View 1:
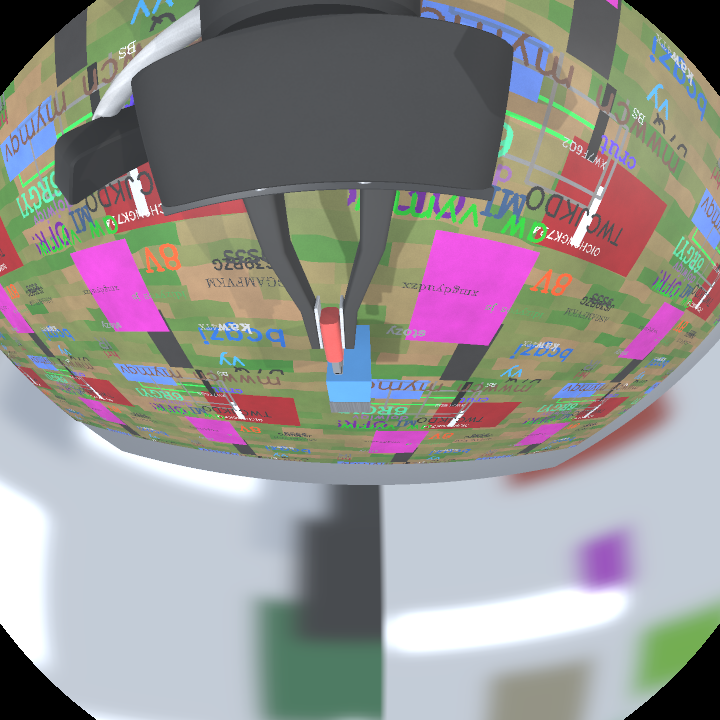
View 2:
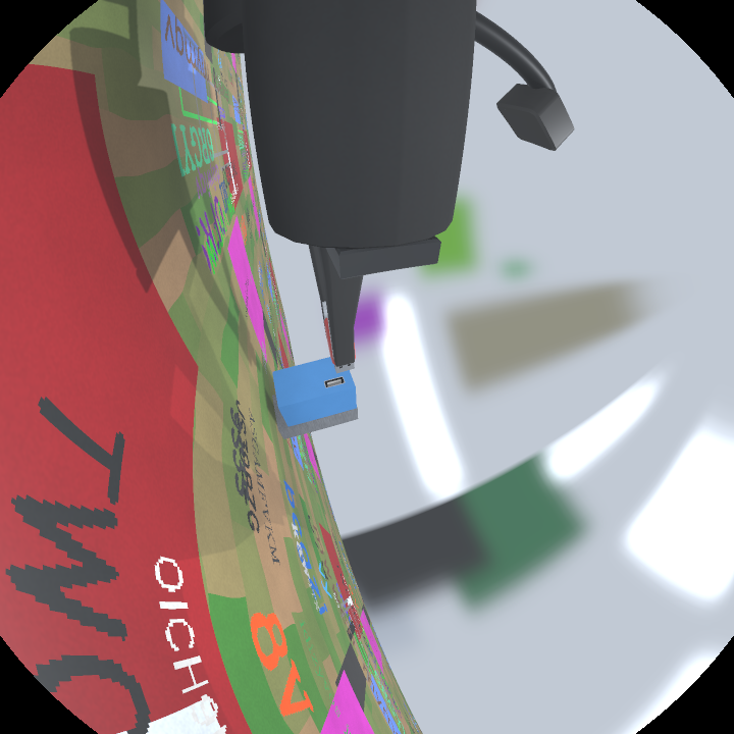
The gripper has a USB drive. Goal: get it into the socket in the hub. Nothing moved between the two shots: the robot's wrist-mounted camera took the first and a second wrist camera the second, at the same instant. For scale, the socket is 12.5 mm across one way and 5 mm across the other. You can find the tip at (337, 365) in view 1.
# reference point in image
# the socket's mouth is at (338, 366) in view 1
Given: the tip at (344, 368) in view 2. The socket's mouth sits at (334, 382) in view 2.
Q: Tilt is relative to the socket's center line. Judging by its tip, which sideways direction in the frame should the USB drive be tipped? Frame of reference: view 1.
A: Left
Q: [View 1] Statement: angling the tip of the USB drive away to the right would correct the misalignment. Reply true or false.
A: false
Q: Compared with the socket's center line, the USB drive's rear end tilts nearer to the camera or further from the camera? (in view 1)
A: further
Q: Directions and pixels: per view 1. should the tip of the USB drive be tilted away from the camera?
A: yes
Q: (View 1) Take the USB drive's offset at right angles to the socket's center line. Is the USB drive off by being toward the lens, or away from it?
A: Toward the lens, 7.9 mm.
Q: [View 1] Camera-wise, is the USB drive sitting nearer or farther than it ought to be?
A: nearer
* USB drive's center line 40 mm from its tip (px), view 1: (330, 319)
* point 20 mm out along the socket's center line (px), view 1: (336, 347)
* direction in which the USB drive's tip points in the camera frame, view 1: [0.04, 0.63, 0.77]
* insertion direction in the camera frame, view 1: [0.00, 0.60, 0.80]
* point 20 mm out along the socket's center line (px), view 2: (331, 363)
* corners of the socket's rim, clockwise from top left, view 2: (324, 381), (342, 376), (344, 382), (326, 387)
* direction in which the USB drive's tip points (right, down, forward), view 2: [0.02, 0.57, 0.82]
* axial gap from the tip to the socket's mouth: 11.5 mm
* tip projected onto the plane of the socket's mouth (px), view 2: (345, 378)
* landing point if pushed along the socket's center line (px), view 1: (338, 375)
